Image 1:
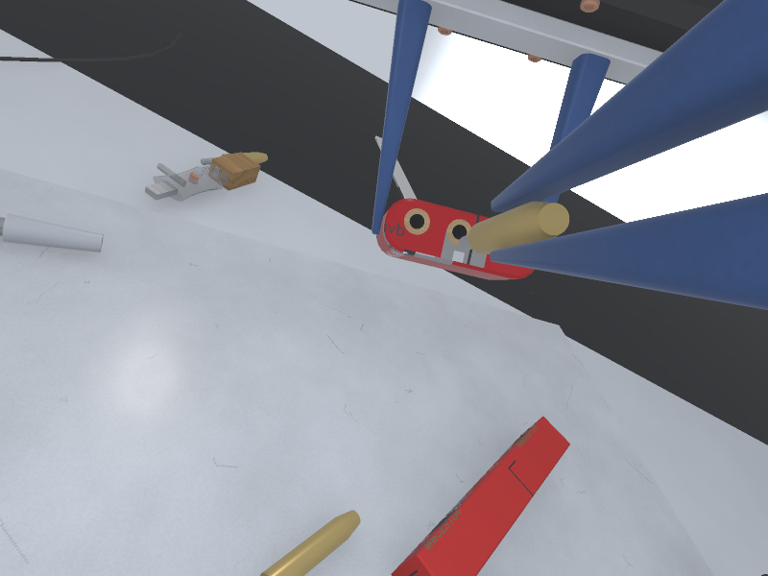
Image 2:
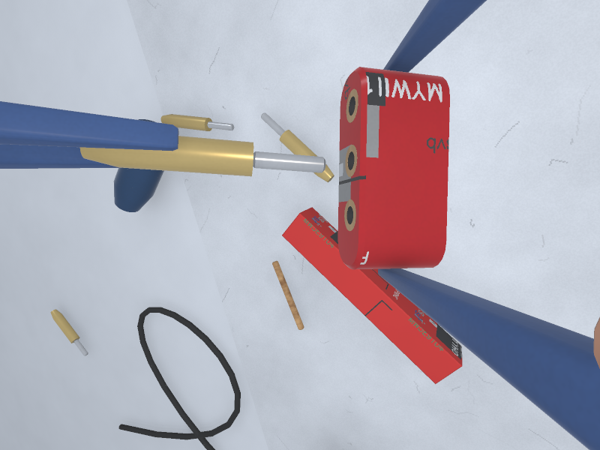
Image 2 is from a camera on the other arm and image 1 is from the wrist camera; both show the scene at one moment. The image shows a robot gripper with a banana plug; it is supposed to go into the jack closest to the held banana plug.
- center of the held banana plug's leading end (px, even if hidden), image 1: x=464, y=243
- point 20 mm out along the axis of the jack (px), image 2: x=269, y=156
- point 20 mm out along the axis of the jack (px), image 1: x=482, y=222
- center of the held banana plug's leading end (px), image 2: x=324, y=165

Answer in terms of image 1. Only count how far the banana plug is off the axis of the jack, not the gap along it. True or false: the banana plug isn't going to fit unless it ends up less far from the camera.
False
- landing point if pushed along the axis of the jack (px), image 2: x=345, y=166
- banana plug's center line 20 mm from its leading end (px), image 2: x=244, y=158

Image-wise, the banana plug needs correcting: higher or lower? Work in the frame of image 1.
Higher
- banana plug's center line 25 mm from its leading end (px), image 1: x=493, y=235
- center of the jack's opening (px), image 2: x=351, y=160
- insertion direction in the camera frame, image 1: [-0.12, -0.01, 0.99]
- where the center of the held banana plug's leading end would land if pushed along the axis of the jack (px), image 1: x=459, y=245
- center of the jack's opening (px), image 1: x=459, y=232
